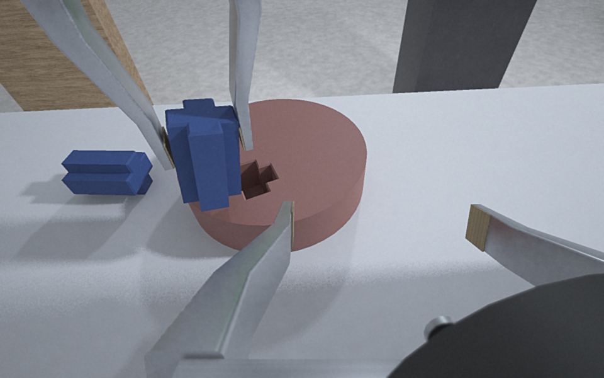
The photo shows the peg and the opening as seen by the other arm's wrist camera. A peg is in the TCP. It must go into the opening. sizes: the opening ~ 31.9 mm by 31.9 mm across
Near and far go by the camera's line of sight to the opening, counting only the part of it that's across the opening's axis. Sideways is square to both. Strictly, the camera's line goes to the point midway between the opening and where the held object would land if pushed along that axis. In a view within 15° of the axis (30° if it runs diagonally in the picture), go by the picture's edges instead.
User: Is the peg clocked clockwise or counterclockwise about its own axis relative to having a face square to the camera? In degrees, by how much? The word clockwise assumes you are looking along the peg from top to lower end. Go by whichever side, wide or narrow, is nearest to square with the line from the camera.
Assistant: 3 degrees counterclockwise

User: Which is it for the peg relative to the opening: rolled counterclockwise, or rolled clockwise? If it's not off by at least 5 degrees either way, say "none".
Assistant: none

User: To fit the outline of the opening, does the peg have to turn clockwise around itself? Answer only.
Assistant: No

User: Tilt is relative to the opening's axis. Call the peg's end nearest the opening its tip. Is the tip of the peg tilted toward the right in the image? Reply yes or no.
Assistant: no

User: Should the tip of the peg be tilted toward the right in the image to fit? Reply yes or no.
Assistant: yes

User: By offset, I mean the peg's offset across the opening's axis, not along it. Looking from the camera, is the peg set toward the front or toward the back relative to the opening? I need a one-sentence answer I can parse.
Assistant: It is set toward the front.

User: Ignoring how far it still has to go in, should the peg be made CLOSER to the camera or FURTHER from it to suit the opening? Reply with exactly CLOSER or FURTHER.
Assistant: FURTHER

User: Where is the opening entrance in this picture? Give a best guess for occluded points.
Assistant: (250, 178)

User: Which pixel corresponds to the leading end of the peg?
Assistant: (211, 191)

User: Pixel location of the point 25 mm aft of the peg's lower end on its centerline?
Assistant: (207, 157)

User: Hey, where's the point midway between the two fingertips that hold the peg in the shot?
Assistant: (208, 149)

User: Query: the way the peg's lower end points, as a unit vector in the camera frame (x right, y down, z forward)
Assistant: [-0.12, 0.72, 0.69]

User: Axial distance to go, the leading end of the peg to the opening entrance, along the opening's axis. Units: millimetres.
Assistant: 10.8 mm

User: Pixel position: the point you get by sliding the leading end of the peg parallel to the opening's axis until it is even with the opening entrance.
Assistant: (216, 203)

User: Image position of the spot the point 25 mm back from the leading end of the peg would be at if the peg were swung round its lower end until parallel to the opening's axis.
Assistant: (198, 159)

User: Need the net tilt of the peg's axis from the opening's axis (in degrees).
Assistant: 10
